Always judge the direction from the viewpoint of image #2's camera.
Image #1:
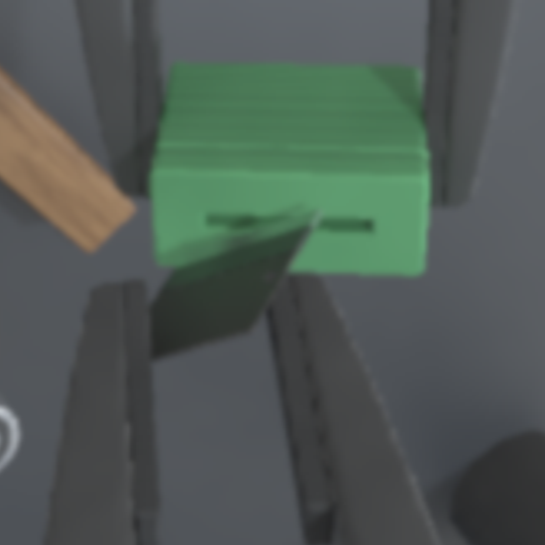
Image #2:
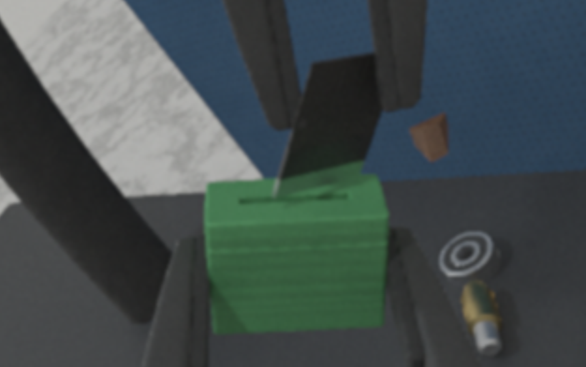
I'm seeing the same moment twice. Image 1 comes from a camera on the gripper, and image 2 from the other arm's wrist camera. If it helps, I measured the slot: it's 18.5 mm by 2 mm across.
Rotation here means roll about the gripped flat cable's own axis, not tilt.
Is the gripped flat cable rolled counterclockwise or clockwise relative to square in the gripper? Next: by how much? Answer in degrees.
25° counterclockwise

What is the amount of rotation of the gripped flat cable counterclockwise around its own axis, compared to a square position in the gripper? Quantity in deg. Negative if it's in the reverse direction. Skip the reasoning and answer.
25
